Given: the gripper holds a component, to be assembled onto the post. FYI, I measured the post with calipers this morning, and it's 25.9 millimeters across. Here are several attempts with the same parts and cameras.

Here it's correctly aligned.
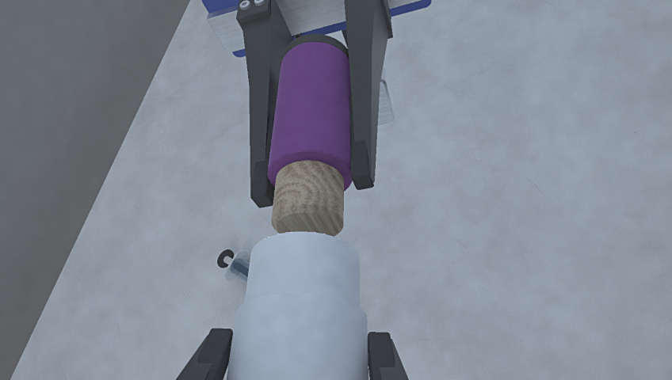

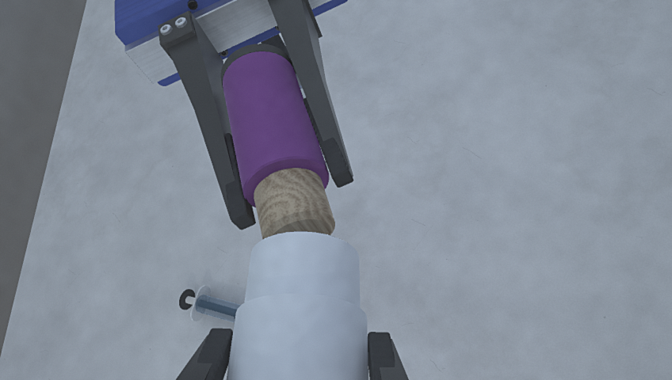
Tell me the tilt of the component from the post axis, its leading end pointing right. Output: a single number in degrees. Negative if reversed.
16.3
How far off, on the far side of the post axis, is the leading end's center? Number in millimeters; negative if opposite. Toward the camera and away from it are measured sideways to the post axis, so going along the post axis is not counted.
2.1
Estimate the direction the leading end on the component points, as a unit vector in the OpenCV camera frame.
[0.02, -0.82, 0.58]

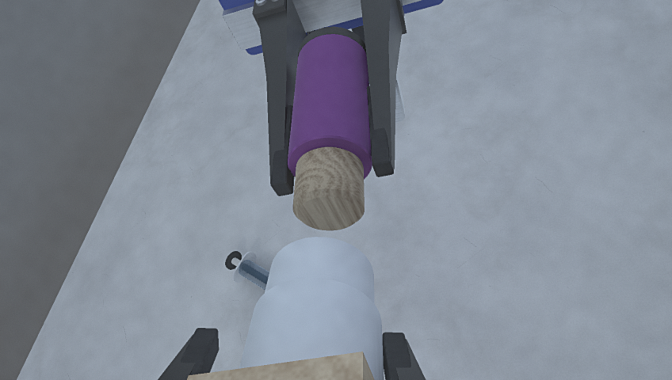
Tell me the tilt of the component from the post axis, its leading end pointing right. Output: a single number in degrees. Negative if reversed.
2.7
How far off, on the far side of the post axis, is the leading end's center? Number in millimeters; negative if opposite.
12.7
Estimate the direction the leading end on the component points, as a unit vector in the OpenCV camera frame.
[0.05, -0.57, 0.82]

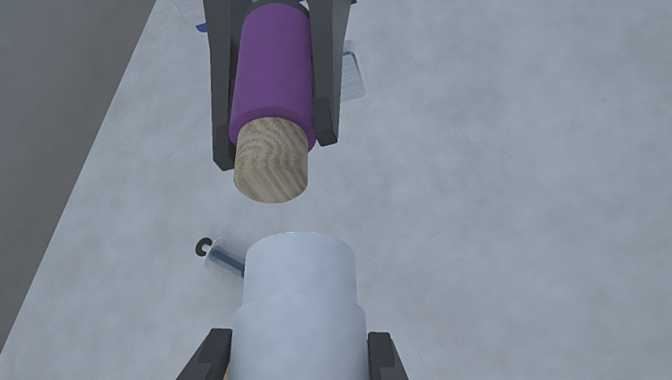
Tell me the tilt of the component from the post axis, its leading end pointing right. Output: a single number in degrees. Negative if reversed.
0.0
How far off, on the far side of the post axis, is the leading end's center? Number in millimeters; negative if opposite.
10.3
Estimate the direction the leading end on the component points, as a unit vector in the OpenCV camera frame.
[-0.04, -0.82, 0.57]

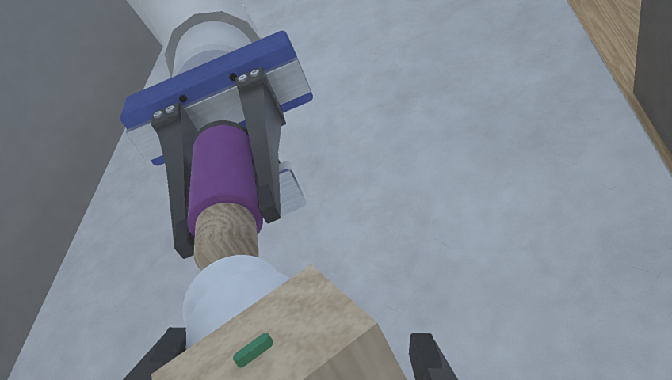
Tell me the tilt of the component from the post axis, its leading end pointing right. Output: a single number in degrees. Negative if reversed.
-12.0
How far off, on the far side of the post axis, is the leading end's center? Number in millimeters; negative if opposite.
-2.4
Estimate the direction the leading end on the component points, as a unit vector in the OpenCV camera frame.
[-0.43, -0.19, 0.88]

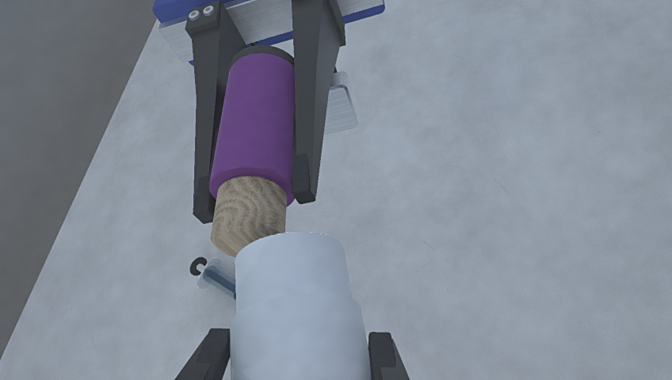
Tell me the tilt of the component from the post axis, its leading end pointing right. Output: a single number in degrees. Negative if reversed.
-7.7
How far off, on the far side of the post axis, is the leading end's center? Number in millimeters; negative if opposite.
-5.2
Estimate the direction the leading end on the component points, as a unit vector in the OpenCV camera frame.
[-0.14, -0.83, 0.54]

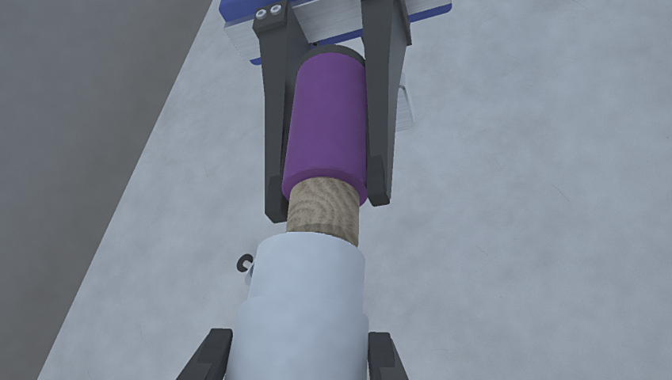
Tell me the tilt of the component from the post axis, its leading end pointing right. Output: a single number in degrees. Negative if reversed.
2.0
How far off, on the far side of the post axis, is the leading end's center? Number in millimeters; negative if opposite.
-1.2
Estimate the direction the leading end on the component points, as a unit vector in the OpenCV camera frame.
[0.08, -0.83, 0.56]

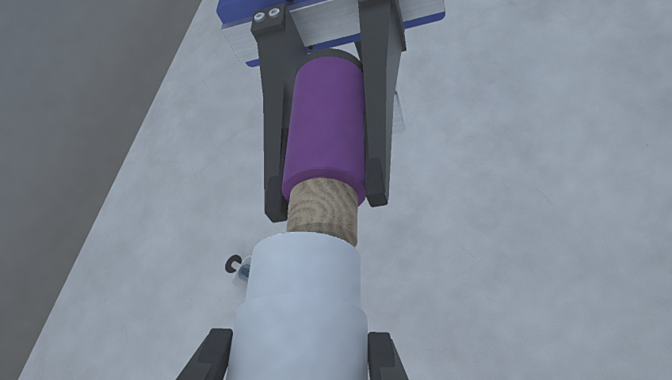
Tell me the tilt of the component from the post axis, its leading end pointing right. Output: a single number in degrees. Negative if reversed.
-0.1
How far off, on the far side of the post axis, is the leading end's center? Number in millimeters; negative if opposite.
-3.9
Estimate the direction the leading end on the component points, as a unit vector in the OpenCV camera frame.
[0.03, -0.82, 0.57]
